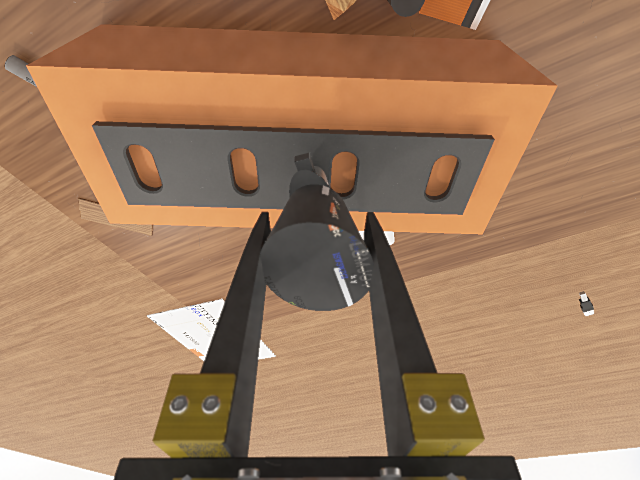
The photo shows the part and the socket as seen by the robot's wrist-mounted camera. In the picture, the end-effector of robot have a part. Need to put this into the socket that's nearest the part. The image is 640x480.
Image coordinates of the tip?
(317, 183)
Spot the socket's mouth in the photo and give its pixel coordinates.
(343, 176)
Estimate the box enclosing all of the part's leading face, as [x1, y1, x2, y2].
[304, 166, 329, 199]
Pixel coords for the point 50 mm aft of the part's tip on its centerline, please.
(317, 251)
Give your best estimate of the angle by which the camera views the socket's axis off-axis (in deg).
34 deg
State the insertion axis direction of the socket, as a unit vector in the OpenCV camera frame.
[0.01, -0.70, 0.71]
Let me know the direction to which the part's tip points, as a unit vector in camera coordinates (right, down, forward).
[-0.01, -0.71, 0.70]
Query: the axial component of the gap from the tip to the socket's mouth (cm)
0.3 cm
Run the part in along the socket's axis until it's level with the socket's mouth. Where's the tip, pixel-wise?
(317, 180)
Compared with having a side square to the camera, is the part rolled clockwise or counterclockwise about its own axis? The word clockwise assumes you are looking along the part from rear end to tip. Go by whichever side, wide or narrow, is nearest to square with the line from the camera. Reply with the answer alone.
Counterclockwise
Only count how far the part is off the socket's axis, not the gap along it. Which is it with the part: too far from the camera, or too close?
Too far from the camera, 2 mm.
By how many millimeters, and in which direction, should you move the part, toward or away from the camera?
2 mm toward the camera
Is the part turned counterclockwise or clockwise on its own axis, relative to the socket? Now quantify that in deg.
Counterclockwise, 17 deg
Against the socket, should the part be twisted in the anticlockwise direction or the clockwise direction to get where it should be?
clockwise
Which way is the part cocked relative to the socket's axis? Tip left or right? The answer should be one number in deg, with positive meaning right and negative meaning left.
-1
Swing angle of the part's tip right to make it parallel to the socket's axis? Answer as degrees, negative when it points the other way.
1
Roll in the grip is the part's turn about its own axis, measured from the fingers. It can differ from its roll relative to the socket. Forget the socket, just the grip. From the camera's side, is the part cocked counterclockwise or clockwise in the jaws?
counterclockwise
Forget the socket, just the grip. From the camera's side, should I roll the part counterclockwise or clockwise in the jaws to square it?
clockwise
